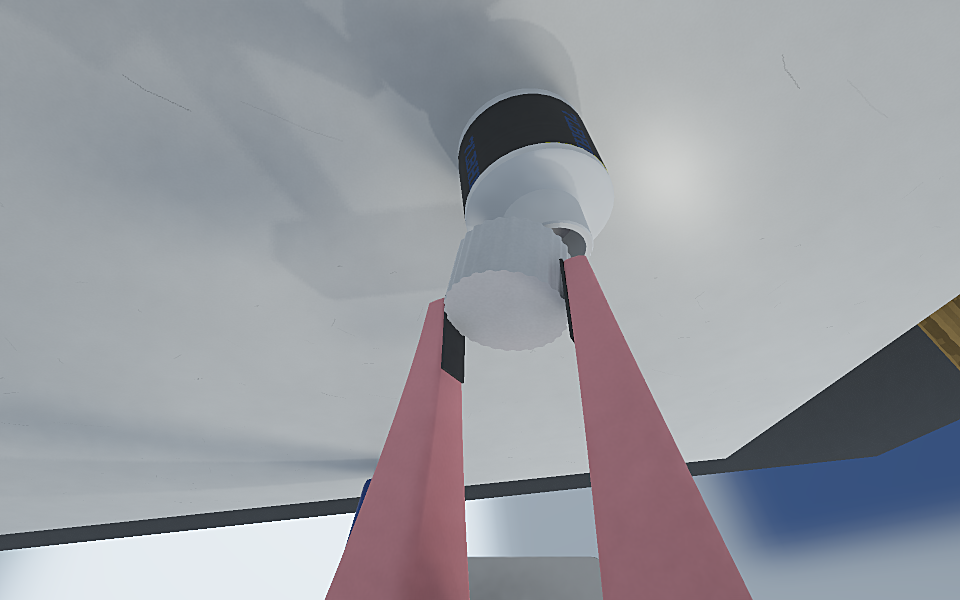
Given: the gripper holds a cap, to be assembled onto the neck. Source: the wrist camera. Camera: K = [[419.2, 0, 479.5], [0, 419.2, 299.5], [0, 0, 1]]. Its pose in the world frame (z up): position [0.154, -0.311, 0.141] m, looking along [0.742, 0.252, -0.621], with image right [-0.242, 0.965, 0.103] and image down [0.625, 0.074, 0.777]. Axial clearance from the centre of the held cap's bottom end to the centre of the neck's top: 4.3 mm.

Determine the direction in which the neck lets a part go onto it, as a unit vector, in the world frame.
[0.00, 0.00, -1.00]

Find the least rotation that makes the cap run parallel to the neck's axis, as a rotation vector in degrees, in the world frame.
[-15, -1, 0]

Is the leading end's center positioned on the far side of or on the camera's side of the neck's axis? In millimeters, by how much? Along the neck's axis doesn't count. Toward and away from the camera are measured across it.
camera's side, 5.7 mm

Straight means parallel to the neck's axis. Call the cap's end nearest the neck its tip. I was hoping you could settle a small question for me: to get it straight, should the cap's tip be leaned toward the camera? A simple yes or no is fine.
Yes

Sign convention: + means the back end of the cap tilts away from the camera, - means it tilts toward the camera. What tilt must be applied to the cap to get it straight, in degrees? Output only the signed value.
+6.1

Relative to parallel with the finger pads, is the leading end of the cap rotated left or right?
right

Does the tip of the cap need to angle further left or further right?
Further left

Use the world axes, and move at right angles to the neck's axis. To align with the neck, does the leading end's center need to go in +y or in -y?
+y
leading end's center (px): (513, 262)
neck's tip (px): (550, 254)
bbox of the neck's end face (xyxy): [510, 222, 592, 281]
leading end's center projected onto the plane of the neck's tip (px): (510, 251)
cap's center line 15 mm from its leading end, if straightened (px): (521, 302)
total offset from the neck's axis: 12.6 mm
